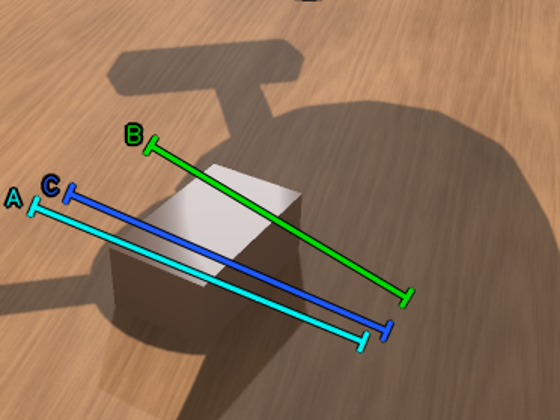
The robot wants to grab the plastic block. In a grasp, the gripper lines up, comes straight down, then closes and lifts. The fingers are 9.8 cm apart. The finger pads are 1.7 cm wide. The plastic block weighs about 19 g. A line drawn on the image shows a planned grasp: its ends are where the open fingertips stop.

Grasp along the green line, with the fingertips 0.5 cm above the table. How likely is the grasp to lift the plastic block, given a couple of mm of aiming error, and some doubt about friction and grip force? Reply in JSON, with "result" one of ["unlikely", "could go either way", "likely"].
{"result": "unlikely"}
